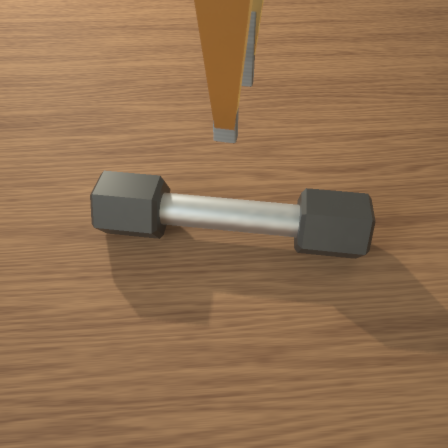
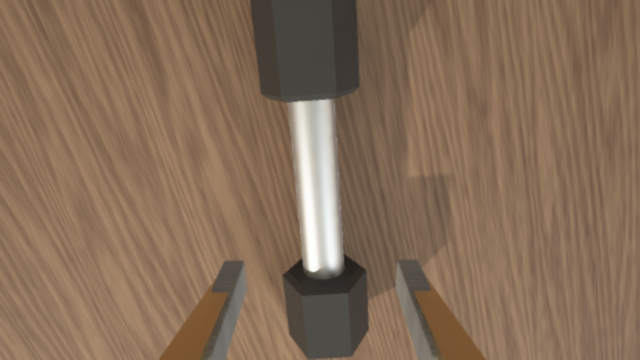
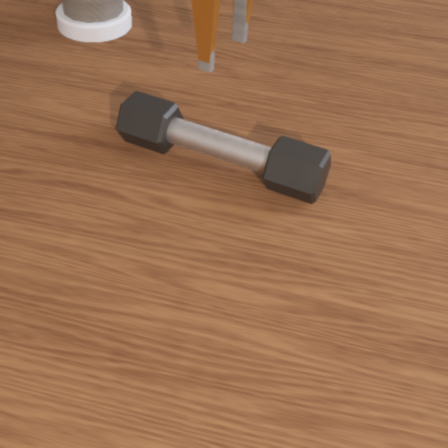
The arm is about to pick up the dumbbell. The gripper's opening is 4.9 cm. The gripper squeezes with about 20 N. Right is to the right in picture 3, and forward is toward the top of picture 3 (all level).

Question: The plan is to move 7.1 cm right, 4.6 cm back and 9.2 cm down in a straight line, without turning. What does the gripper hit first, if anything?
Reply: The dumbbell
